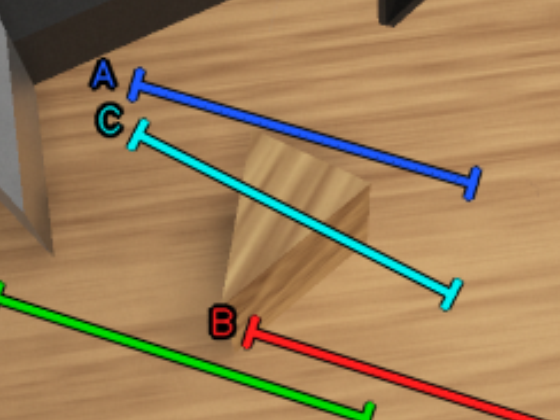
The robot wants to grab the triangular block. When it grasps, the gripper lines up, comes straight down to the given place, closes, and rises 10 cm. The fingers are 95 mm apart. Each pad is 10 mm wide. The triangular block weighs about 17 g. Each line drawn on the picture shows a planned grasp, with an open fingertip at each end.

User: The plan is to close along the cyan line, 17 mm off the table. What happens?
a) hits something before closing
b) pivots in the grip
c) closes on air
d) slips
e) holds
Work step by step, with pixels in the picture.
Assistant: Open fingertips: [137, 134] and [451, 294]
Way in: clear.
The fingers overlap it by 21 mm from their tips.
Width at the pads: 31 mm
Once gripped, the pads press on it about 10° from head-on.
Weight: about 17 g
Center of mass: [285, 233], 7 mm horizontally from the middle of where it's gripped
The pads can hold that.
Answer: e
